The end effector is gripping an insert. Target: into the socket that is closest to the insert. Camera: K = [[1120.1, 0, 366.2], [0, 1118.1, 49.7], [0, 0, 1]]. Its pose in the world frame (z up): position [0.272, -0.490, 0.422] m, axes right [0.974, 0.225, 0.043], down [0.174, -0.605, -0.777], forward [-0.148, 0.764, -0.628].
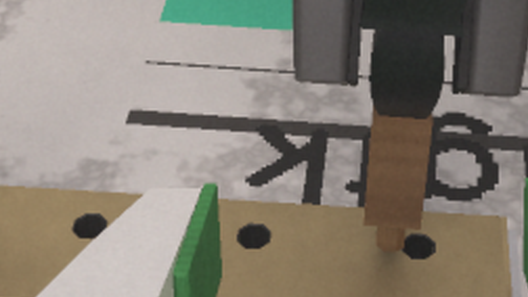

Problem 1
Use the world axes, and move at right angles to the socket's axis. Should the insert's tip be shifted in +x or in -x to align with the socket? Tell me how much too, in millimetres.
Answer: +x, 3.9 mm
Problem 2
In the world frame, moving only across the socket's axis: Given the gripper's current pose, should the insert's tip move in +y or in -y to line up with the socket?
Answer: +y
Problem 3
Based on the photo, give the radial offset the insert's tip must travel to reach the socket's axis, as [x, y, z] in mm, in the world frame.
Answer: [3.9, 1.8, 0.0]
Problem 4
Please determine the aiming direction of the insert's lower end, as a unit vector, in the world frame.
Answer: [0.01, -0.15, -0.99]
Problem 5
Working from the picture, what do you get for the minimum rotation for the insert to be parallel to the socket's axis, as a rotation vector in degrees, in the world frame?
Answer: [9, 1, 0]
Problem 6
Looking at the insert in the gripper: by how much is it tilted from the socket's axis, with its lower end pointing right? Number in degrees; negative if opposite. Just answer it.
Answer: 0
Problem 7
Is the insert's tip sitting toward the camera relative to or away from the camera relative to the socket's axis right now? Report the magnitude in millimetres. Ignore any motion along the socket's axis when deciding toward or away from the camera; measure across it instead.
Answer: Toward, 1.3 mm
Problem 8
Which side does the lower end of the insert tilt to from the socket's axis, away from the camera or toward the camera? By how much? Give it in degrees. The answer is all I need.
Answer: Toward, 9°
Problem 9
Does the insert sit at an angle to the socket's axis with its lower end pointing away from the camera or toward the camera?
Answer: Toward
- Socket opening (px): [418, 246]
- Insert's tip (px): [389, 243]
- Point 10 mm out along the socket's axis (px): [423, 198]
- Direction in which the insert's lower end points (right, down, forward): [-0.06, 0.86, 0.50]
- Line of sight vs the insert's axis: 50°
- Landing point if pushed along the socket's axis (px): [389, 249]
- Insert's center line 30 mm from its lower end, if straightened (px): [403, 85]
